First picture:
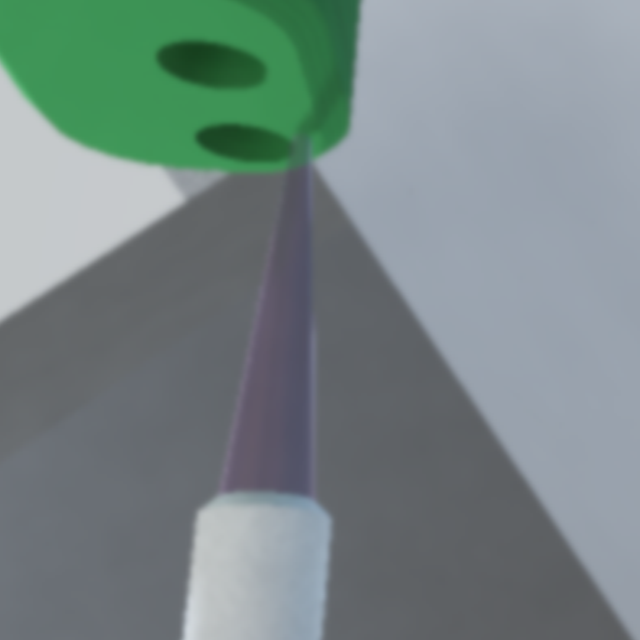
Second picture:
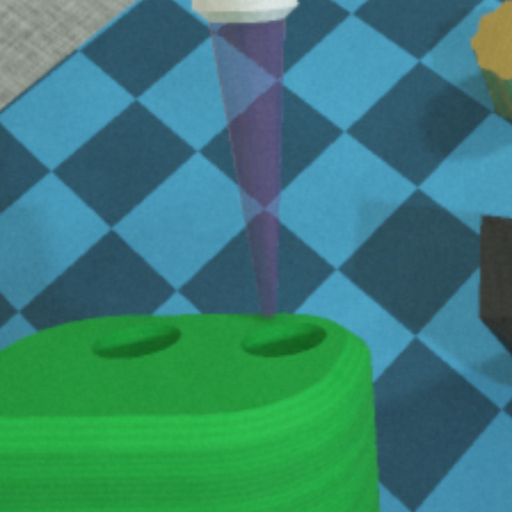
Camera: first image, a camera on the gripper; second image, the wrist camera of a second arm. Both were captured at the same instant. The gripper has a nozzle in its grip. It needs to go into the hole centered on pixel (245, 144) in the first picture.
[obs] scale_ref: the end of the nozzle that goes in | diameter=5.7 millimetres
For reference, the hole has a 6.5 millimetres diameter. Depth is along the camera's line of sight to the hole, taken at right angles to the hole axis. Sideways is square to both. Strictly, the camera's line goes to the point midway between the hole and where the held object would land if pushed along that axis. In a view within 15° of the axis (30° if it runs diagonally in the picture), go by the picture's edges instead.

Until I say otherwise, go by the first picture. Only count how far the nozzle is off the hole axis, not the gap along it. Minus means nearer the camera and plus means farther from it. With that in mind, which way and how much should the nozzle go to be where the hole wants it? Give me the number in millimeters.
+3.3 mm
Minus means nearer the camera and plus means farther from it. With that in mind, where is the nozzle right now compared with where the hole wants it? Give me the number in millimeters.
-3.3 mm
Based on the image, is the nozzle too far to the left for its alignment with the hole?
No
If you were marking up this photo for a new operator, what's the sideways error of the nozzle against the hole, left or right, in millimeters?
Right, 3.5 mm
